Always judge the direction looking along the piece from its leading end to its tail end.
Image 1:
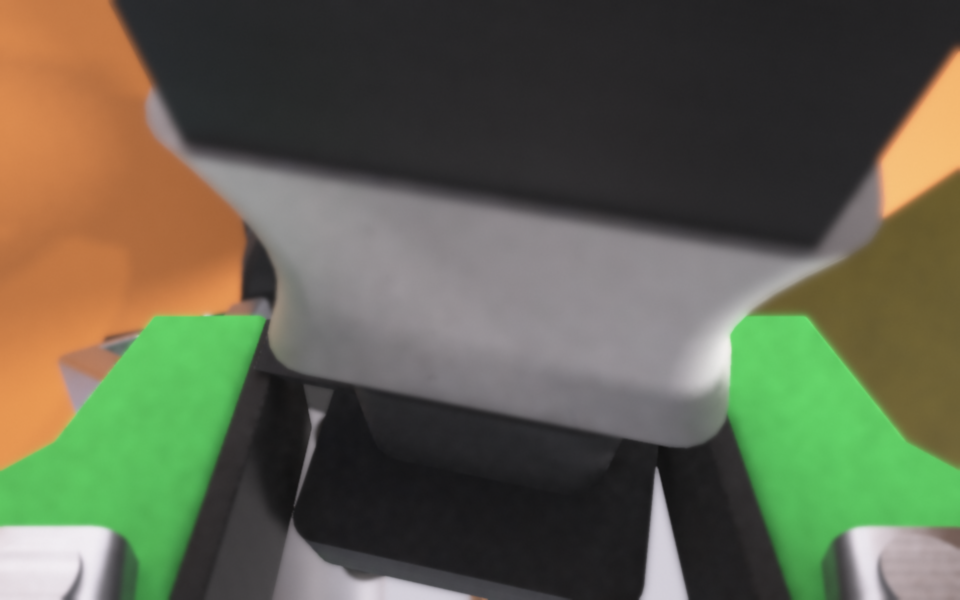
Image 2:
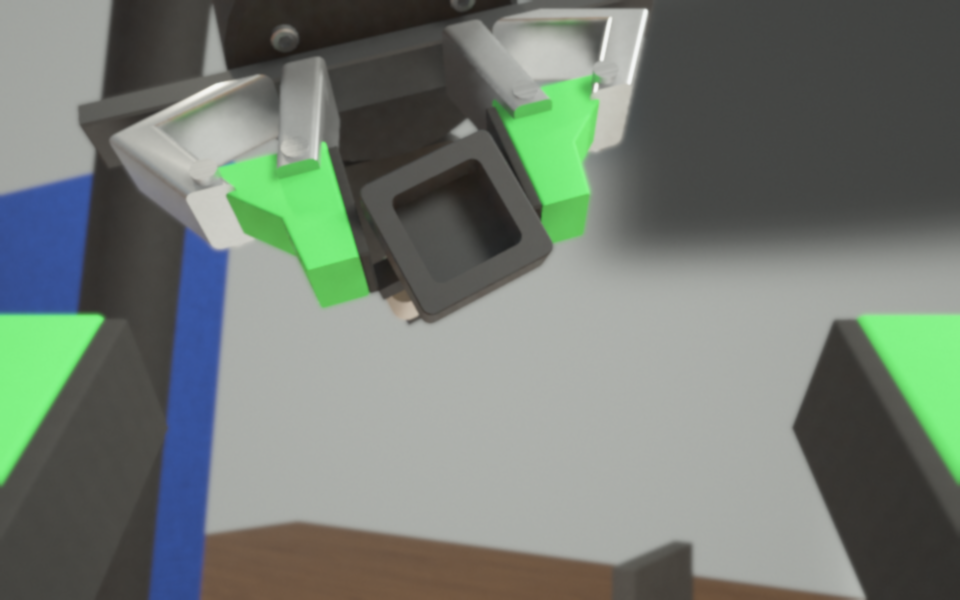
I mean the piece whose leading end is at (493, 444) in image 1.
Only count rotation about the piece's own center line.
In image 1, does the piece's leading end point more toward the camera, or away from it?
Away
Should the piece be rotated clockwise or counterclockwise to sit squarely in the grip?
Clockwise
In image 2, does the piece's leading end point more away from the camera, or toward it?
Toward
